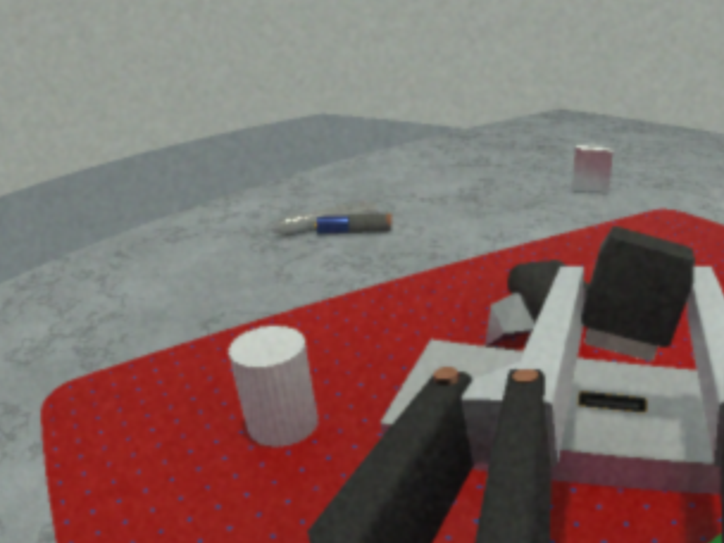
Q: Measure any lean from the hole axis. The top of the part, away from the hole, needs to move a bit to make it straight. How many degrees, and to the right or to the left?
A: 9.3° to the left
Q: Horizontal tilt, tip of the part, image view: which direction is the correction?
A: Right
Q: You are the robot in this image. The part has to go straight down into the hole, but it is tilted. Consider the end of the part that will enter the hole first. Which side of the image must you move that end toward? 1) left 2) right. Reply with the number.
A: 2
